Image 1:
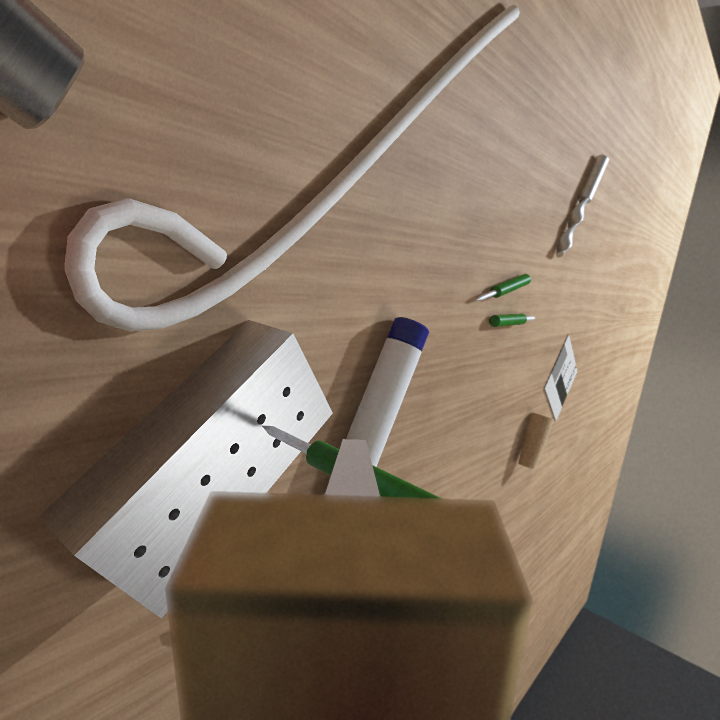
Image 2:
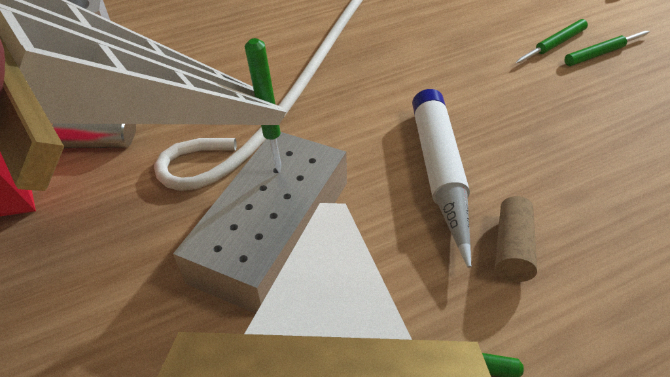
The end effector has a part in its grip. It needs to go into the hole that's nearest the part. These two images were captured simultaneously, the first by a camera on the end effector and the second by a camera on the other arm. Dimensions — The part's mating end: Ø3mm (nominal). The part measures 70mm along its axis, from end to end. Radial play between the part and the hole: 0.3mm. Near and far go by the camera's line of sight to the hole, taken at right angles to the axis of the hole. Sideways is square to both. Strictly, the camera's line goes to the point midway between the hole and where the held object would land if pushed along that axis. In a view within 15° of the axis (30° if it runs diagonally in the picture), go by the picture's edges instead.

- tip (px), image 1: (262, 425)
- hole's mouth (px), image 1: (261, 419)
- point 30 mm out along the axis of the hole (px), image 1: (332, 452)
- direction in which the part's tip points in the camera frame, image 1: [-0.74, -0.23, 0.63]
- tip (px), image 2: (279, 172)
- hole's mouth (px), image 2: (276, 170)
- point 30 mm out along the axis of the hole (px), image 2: (269, 120)
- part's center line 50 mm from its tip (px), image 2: (262, 84)
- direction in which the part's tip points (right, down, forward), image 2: [0.06, 0.67, 0.74]
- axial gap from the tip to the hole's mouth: 0.2 mm
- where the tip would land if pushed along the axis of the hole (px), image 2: (279, 173)
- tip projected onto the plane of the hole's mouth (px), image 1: (262, 425)
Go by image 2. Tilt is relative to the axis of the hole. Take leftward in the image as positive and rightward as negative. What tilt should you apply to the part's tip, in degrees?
2.0°
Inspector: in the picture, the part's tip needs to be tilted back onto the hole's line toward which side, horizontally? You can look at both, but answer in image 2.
Left
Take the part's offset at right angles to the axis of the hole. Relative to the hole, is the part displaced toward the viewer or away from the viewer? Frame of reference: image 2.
Toward the viewer
